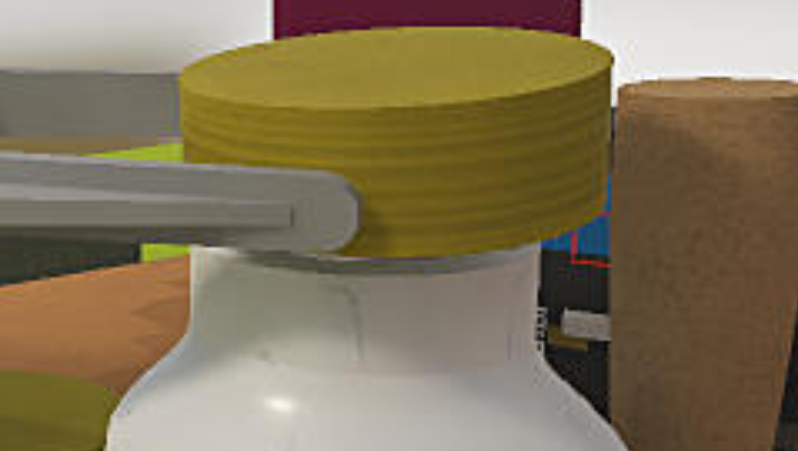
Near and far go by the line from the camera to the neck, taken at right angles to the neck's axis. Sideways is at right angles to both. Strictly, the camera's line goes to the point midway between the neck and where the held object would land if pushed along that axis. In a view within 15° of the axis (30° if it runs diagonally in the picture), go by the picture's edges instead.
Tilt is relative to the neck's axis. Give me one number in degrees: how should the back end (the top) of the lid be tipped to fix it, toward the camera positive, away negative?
-5.2°

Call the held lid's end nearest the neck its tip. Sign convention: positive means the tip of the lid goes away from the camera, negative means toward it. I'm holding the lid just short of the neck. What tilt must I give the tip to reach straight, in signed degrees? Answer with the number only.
-5.2

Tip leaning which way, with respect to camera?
Away from the camera.

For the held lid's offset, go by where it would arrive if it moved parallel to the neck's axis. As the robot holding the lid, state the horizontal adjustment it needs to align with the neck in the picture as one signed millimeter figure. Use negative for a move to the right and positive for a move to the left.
+3.6 mm

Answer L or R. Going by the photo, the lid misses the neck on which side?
R

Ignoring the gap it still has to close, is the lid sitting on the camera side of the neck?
Yes

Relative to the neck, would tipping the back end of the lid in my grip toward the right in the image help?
Yes

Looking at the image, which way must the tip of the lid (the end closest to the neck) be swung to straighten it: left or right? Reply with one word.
left
